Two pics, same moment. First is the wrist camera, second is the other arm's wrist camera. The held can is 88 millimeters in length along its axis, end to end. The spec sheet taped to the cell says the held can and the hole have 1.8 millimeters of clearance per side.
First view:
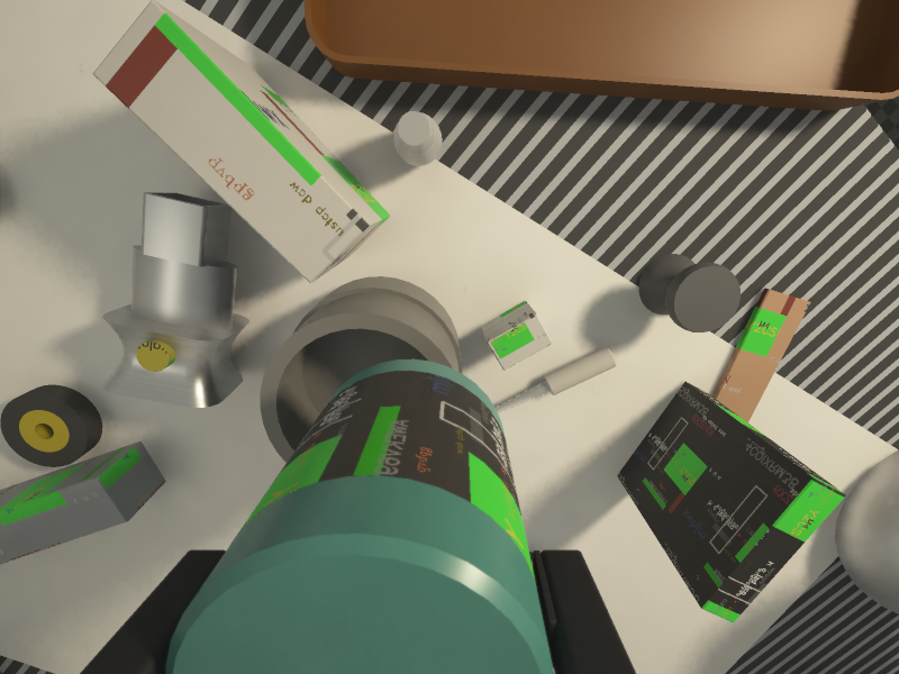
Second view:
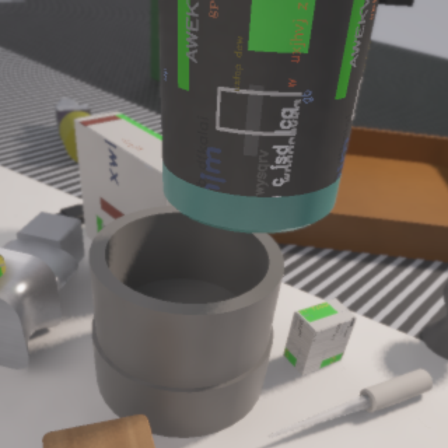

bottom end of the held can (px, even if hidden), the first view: [412, 445]
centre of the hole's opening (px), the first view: [362, 410]
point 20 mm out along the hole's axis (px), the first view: [353, 434]
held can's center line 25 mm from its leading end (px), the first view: [404, 487]
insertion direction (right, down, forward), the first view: [-0.04, -0.30, 0.95]
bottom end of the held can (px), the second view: [248, 194]
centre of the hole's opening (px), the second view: [188, 252]
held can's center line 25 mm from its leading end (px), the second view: [255, 124]
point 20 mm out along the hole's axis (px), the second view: [191, 207]
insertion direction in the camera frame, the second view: [-0.09, 0.75, 0.66]
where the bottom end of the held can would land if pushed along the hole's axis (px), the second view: [239, 257]
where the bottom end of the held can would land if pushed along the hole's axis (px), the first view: [415, 410]
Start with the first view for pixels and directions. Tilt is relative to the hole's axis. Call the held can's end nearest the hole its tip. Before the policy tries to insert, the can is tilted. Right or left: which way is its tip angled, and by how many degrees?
Right, 2.8 degrees
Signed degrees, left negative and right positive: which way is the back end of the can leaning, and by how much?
-2.8°
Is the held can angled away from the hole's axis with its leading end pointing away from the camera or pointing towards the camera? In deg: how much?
1.4° away
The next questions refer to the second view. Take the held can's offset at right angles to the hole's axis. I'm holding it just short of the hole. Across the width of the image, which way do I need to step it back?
To the left.
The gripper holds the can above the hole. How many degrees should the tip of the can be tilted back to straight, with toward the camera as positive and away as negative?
-2.0°
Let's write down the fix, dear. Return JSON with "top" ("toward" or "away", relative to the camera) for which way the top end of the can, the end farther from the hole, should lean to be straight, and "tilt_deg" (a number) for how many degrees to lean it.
{"top": "toward", "tilt_deg": 2.0}
